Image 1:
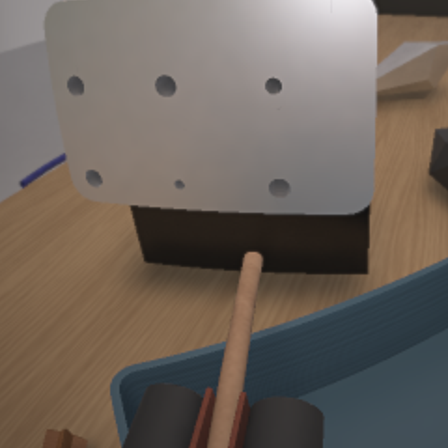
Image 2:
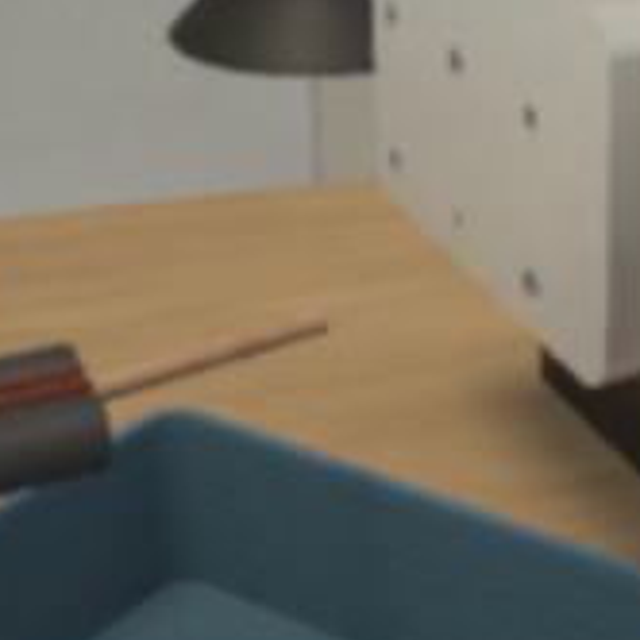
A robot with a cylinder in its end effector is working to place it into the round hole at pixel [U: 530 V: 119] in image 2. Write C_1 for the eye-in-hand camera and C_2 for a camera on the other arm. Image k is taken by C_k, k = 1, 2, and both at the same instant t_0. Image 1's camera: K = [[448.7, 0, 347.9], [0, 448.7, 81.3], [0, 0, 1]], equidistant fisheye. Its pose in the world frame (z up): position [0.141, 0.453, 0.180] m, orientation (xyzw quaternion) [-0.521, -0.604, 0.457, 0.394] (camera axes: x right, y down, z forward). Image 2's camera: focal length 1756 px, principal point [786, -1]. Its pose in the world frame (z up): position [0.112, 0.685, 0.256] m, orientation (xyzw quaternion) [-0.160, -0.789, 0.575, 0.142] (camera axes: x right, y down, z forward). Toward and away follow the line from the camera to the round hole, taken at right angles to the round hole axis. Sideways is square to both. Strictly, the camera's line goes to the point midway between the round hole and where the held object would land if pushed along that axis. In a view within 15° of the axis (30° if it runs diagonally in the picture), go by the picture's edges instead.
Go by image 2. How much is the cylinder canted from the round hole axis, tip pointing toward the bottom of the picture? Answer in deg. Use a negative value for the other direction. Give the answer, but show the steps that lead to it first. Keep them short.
Tip at [323, 320]
30 mm back along its center line: [138, 377]
If it were straight, that would be at [135, 365]
The difference has a component of 12.5 px toward the bottom of the picture
At about 6.52 px/mm, that's 12.5 / 6.52 = 1.9 mm
Its rear end leans asin(1.9 / 30) = 4° that way, so its tip points toward the top of the picture
Final answer: -4
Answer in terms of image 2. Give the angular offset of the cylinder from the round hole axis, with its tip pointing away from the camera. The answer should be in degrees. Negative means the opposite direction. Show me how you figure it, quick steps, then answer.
If it were straight, the cylinder would be seen about 74° from end-on
It's seen about 73° from end-on
Its rear end leans 74 - 73 = 1° nearer to the camera, so its tip points further from the camera
Final answer: 1
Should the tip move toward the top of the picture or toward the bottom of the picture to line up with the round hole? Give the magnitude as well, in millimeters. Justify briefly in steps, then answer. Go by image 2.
Tip at [323, 320], round hole at [530, 119]
Gap along the axis ≈ 36.8 mm
Pushed straight in, it lands at [528, 271]
Its miss has a component of 148.7 px toward the bottom of the picture
Scale that way ≈ 5.81 px/mm
Offset = 148.7 / 5.81 = 25.6 mm
Final answer: 25.6 mm up
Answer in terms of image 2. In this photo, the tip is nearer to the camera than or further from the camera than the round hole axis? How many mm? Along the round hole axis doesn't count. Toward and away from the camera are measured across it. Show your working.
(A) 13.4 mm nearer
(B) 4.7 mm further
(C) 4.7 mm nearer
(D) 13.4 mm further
Image 2: tip at [323, 320], round hole at [530, 119]
Image 1: tip at [253, 258], round hole at [273, 86]
Let g be the gap along the axis, d the offset away from image 2's camera, and s the offset downward in image 2
s ≈ 25.6 mm
In image 2 it looks 38.7 mm out along the axis: 0.91 g + 0.4 d - 0.02 s = 38.7
In image 1 it looks 36.2 mm out along the axis: 0.32 g + 0.78 d + 0.54 s = 36.2
Solving: g = 37.2 mm, d = 13.4 mm
Final answer: D
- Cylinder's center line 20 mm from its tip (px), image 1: [241, 326]
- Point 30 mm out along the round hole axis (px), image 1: [251, 126]
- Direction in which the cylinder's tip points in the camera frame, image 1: [-0.05, -0.32, 0.95]
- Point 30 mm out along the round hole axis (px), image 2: [360, 150]
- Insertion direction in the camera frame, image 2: [0.83, -0.13, 0.54]
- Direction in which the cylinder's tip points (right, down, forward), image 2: [0.81, -0.19, 0.55]
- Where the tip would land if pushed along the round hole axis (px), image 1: [275, 181]
